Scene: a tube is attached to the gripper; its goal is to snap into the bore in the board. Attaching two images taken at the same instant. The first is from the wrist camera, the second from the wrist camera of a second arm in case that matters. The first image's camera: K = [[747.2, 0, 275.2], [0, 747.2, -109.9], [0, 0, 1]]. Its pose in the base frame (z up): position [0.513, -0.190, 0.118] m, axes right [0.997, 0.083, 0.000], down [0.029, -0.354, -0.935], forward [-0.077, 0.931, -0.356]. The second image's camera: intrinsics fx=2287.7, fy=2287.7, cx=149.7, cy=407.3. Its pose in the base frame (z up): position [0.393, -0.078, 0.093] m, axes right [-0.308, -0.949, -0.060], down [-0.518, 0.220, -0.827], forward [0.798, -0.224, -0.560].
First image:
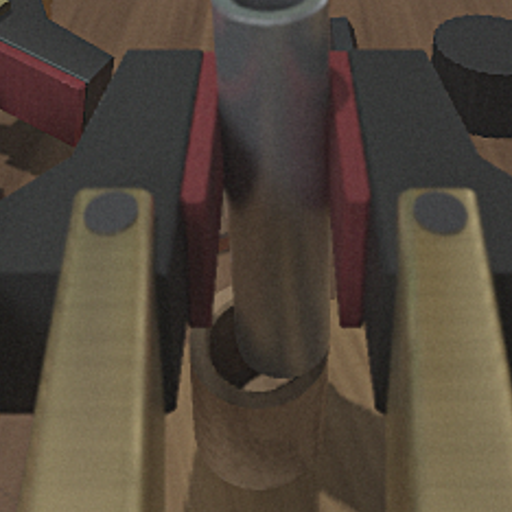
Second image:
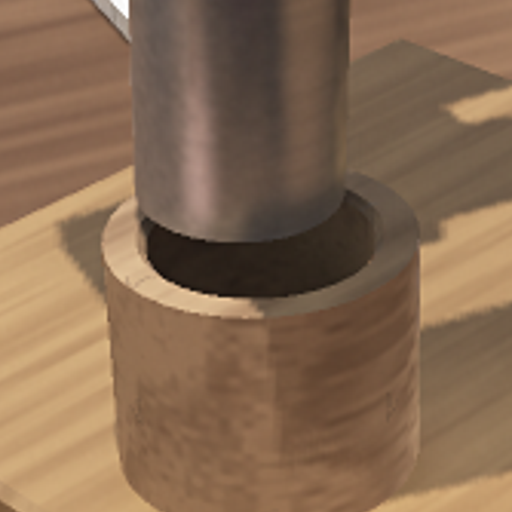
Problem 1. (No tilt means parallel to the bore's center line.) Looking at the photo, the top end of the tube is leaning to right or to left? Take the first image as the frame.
left

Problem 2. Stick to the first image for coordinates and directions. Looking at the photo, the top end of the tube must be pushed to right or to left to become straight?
right

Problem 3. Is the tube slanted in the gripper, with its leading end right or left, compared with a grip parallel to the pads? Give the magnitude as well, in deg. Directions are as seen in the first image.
2 deg right

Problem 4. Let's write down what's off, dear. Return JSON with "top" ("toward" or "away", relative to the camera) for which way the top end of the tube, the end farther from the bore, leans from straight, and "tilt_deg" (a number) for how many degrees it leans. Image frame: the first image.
{"top": "toward", "tilt_deg": 2}
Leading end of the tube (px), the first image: [283, 332]
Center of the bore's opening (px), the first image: [259, 338]
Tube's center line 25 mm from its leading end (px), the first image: [277, 188]
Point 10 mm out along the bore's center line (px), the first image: [258, 283]
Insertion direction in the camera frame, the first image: [0.00, 0.93, 0.36]
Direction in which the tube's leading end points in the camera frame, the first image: [0.03, 0.92, 0.38]
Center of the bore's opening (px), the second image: [260, 233]
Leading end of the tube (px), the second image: [239, 188]
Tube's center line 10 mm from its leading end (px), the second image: [239, 37]
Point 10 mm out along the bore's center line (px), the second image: [254, 82]
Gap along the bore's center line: 1.5 mm
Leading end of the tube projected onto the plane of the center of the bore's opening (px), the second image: [240, 209]
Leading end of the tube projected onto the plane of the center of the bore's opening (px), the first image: [283, 340]

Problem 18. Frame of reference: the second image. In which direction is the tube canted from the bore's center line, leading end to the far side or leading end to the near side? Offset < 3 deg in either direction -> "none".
none
